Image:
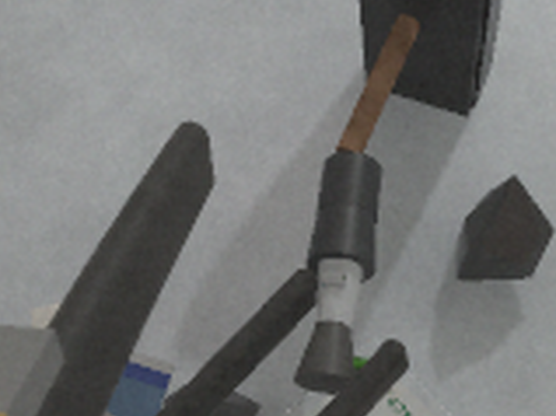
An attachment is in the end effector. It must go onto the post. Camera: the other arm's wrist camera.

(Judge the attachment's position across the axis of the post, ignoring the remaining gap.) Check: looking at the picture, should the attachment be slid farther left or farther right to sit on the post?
Farther left
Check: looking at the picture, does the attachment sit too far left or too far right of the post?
Too far right
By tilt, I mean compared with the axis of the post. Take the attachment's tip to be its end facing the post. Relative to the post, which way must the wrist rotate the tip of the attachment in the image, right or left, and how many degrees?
Right, 14 degrees
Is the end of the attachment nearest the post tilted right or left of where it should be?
left
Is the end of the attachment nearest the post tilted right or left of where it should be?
left
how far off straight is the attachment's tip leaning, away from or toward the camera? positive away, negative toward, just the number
+11°
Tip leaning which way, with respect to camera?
Away from the camera.
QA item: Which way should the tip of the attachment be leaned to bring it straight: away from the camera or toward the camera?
The tip should be leaned 11° toward the camera.
